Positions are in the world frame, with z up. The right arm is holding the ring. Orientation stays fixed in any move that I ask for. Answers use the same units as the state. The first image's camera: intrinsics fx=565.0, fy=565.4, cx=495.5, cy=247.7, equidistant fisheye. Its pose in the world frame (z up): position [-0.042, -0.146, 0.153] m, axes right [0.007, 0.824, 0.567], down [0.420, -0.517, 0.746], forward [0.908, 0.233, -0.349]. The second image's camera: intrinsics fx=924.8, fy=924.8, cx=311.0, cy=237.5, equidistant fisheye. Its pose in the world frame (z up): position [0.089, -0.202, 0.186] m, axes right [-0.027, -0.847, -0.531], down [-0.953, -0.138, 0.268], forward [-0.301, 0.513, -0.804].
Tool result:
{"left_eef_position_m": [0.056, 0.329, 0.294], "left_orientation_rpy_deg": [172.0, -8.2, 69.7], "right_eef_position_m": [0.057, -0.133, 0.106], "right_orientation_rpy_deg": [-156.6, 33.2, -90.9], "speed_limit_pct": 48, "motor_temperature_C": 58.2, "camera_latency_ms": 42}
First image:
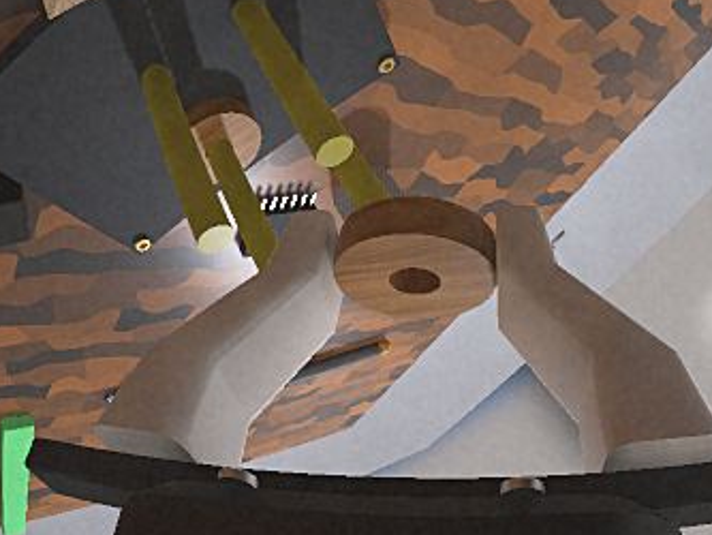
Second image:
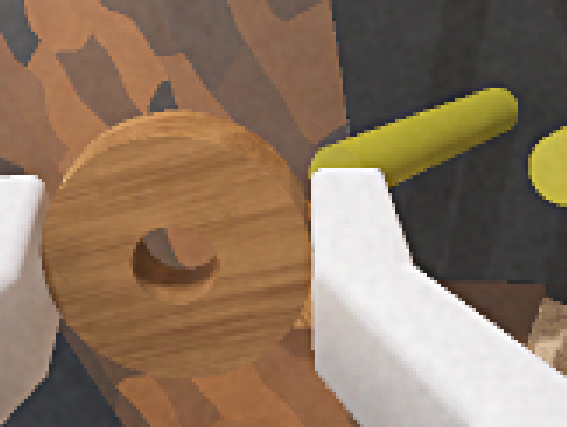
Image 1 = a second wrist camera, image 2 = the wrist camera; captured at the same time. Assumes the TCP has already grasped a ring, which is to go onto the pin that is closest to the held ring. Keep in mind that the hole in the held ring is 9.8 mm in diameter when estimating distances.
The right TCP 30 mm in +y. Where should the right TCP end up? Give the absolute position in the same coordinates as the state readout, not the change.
[0.057, -0.103, 0.106]

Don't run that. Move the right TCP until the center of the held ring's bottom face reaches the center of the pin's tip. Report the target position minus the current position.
[0.000, -0.004, -0.030]
